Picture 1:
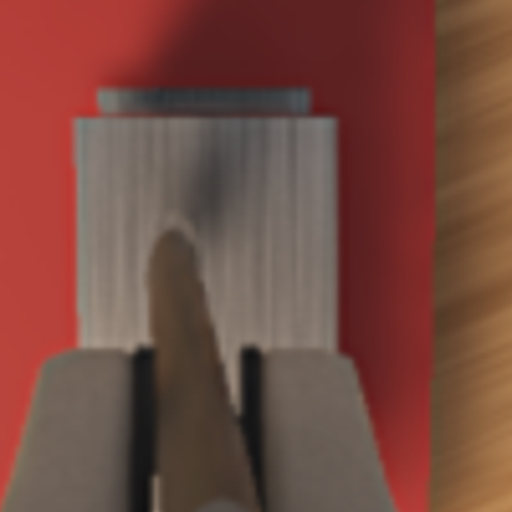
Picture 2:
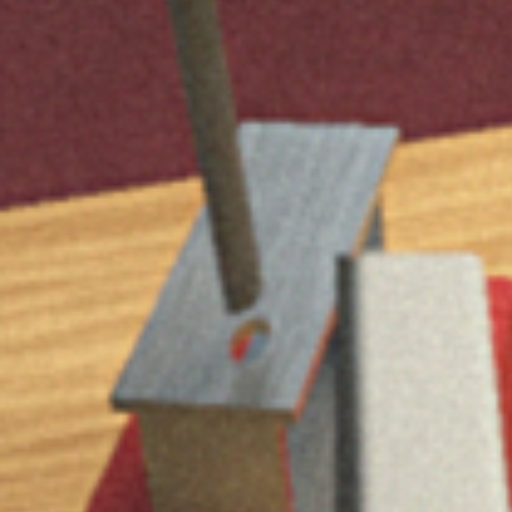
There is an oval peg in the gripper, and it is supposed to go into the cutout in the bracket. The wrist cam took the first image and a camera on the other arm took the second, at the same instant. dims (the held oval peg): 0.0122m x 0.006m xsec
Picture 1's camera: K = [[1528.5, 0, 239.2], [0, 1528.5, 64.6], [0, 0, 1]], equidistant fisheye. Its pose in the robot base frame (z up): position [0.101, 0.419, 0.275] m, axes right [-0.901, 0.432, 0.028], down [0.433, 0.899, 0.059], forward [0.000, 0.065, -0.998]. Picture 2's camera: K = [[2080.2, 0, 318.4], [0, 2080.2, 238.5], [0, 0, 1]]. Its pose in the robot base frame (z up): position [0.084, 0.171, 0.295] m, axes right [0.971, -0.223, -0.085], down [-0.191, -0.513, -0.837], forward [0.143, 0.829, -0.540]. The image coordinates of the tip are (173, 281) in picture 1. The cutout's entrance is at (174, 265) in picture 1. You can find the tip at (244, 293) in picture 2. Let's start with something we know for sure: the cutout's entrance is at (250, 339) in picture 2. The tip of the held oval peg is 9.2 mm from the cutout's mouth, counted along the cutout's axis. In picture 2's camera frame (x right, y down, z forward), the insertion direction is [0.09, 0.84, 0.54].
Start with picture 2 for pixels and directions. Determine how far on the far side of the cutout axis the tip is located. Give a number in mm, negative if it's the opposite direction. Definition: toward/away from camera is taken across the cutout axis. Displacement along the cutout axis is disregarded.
0.1
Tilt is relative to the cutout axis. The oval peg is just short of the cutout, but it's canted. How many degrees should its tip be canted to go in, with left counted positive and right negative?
+3°
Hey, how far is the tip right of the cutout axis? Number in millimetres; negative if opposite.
0.0
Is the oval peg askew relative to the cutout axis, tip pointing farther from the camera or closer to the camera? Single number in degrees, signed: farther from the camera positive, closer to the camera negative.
0
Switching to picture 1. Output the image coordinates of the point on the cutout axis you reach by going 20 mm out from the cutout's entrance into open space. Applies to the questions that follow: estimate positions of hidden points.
(171, 301)
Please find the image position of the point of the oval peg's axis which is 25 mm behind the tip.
(180, 330)
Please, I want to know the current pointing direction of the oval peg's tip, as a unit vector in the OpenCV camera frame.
[-0.07, -0.05, 1.00]
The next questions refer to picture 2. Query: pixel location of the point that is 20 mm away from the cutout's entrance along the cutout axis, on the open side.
(237, 237)
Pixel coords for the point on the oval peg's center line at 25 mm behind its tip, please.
(220, 161)
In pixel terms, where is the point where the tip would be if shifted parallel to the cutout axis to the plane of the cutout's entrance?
(250, 339)
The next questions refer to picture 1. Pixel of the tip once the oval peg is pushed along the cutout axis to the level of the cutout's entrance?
(174, 266)
